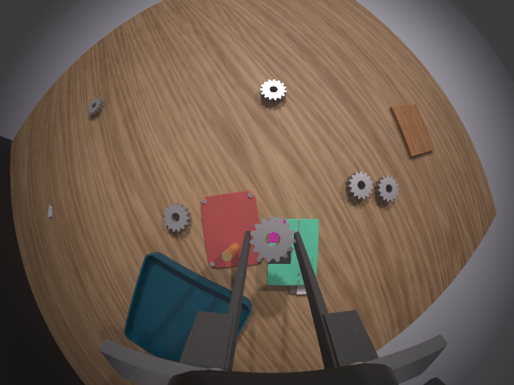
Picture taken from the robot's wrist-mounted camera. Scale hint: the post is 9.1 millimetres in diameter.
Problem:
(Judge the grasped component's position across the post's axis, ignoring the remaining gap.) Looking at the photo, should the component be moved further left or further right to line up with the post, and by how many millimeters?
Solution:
Further left, 37.9 mm
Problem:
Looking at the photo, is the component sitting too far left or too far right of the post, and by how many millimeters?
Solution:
Too far right, 37.9 mm
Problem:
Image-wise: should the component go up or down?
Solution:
Down
